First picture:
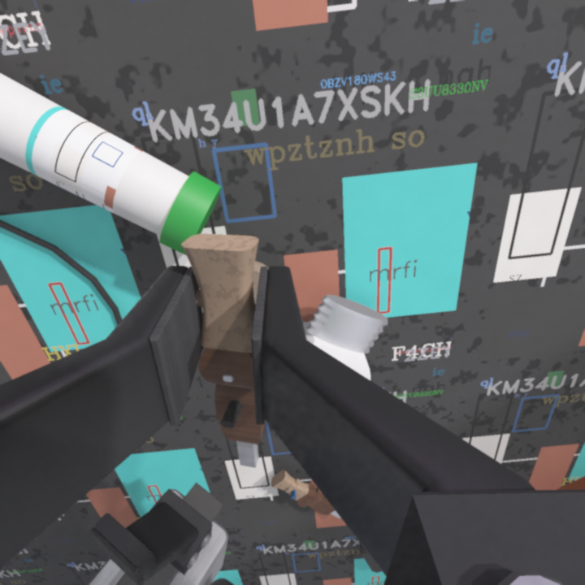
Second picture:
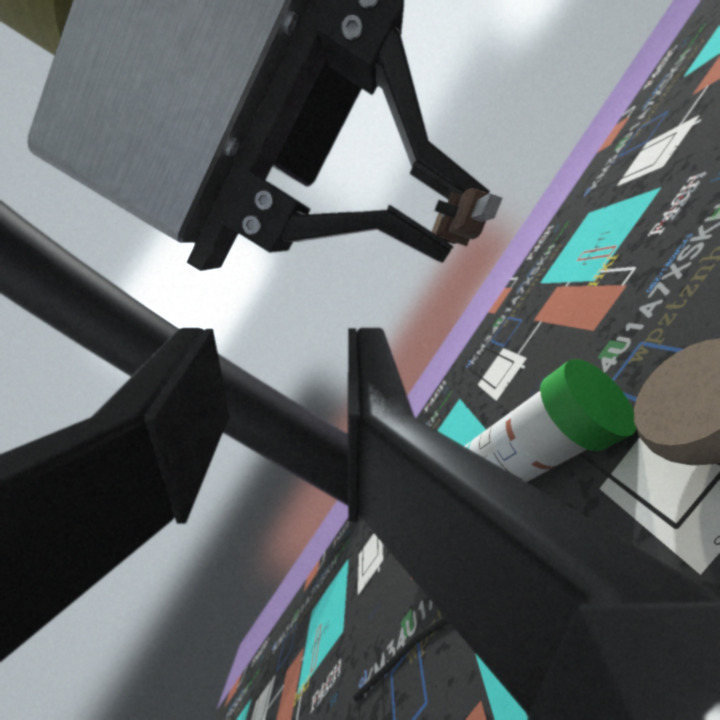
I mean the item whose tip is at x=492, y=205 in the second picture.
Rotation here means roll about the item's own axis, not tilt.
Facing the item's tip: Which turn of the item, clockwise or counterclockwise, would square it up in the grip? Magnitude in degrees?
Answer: clockwise, 13°
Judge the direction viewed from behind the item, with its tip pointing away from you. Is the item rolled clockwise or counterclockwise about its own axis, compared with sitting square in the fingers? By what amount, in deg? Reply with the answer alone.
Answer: clockwise, 13°
